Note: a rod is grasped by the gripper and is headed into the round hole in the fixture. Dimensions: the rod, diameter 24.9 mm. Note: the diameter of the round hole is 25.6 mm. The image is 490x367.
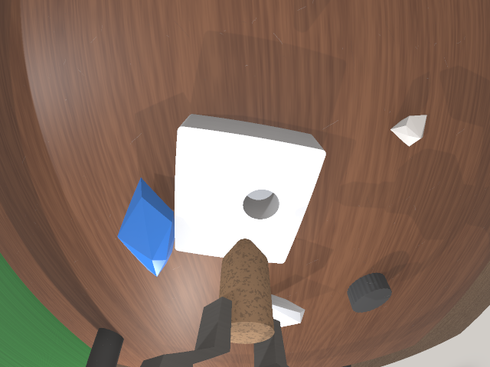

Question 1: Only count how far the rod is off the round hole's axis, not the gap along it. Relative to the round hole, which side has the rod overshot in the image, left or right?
Left

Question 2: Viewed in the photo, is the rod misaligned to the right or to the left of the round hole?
Left

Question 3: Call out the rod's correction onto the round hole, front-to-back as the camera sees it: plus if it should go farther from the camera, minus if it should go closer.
-2.8 mm

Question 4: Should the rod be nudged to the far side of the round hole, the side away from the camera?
No

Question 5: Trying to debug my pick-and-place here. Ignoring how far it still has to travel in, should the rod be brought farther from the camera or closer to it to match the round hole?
Closer
